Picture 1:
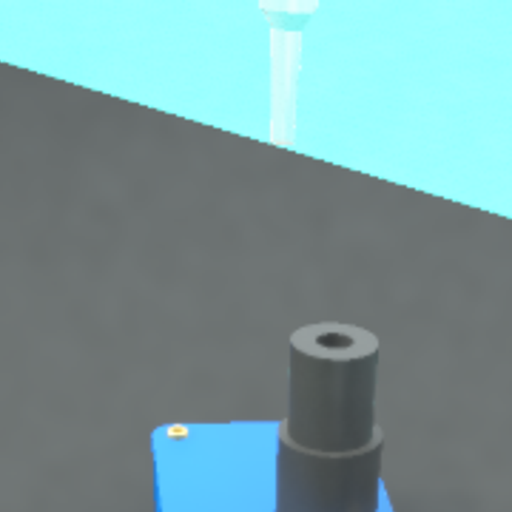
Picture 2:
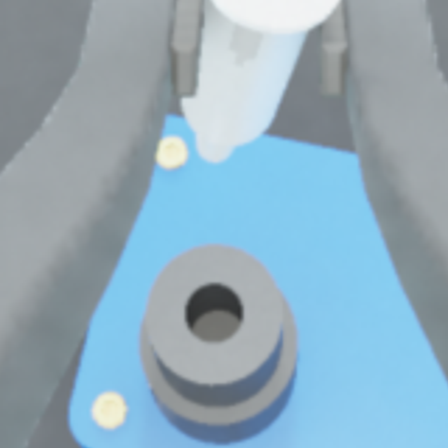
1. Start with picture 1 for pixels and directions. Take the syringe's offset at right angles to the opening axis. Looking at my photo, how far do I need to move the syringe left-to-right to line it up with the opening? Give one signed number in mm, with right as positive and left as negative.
+10.7 mm
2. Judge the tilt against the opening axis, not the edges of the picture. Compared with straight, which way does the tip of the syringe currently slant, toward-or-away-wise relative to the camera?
Toward the camera
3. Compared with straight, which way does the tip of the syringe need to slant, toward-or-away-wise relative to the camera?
Away from the camera
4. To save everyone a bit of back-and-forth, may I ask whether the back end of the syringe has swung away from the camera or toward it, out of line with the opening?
Away
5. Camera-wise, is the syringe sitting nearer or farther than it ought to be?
nearer
